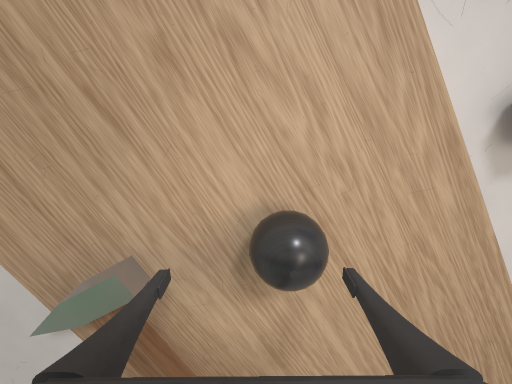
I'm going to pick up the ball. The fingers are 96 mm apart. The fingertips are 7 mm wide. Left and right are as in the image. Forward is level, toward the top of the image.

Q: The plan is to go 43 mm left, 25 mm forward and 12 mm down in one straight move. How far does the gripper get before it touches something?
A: About 10 mm
